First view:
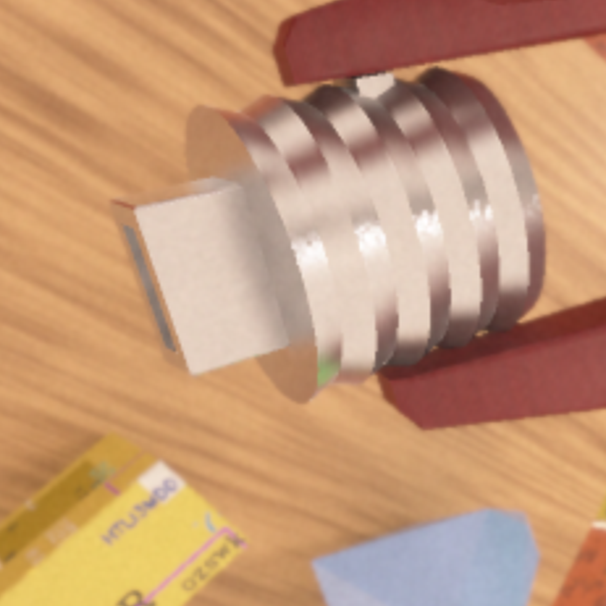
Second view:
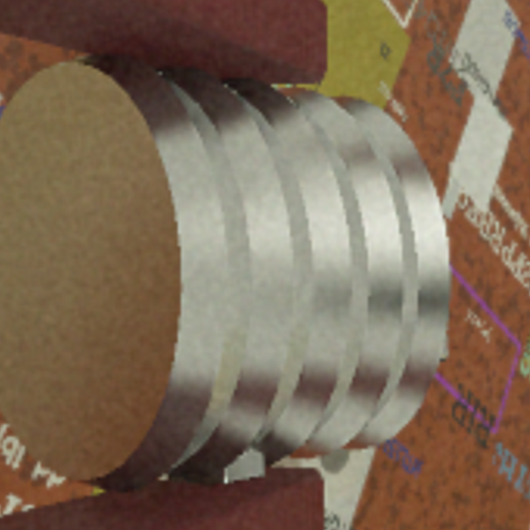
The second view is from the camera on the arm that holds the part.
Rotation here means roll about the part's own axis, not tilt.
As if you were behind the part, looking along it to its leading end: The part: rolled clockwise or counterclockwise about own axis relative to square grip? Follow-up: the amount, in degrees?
Counterclockwise, 7°
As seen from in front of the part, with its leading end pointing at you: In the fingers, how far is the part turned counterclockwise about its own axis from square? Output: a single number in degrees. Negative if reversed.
-7
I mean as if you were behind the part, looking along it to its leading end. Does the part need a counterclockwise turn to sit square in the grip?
No
